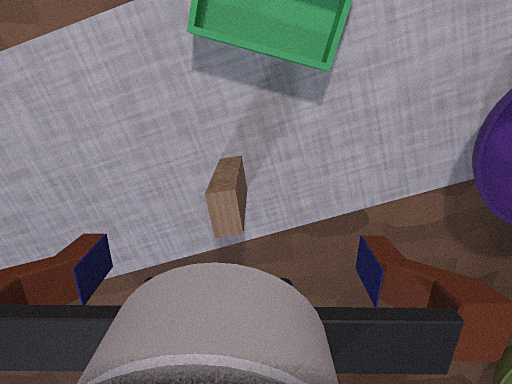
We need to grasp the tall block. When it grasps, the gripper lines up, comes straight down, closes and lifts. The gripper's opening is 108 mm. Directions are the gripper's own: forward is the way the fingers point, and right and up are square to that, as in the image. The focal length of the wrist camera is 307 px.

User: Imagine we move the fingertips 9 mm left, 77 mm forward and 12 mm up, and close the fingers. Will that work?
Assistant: Yes.

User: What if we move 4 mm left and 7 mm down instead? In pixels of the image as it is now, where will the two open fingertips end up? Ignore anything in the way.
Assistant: (102, 264) and (345, 266)
